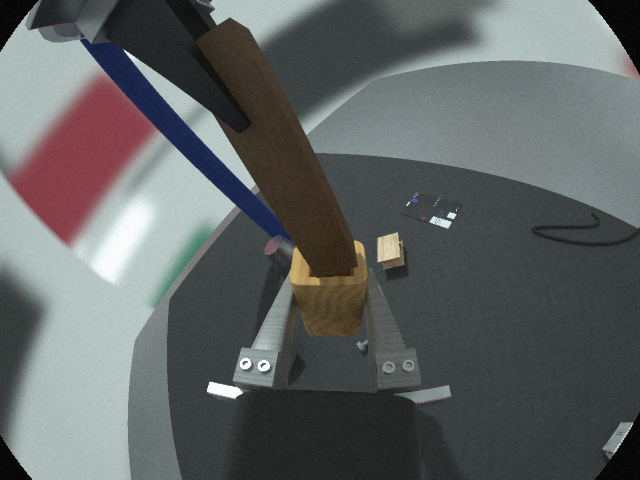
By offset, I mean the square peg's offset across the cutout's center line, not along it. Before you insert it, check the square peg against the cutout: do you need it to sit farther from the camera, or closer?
Farther
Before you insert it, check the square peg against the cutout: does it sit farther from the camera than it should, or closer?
Closer
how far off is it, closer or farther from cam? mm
closer, 2.6 mm
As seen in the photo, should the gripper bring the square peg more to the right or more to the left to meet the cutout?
It should bring it more to the left.
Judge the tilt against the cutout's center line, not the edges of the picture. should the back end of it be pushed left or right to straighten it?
right
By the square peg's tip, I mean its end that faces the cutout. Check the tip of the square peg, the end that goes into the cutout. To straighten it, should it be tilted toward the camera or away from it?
Away from it
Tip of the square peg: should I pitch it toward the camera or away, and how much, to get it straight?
Away, 3°
